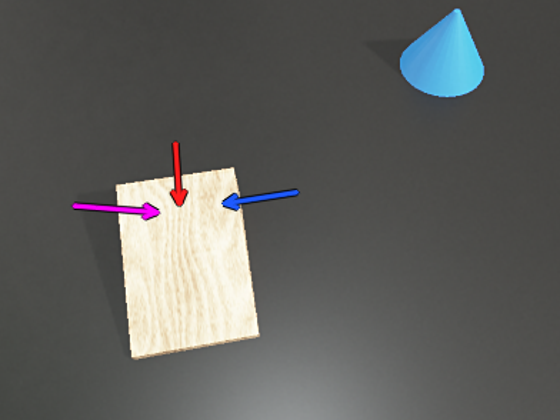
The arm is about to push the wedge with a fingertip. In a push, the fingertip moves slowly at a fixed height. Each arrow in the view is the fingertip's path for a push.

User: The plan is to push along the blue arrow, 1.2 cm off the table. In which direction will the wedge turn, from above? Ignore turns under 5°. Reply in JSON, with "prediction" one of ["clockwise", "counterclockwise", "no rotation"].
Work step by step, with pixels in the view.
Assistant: The push goes from [296, 192] to [225, 203].
In the view, it goes mostly left.
The center of mass is at [186, 244]. Projected to the push's height, it's at [184, 239].
The push's line passes above the center of mass.
Pushing left, above the center of mass, turns it counterclockwise.
Answer: {"prediction": "counterclockwise"}
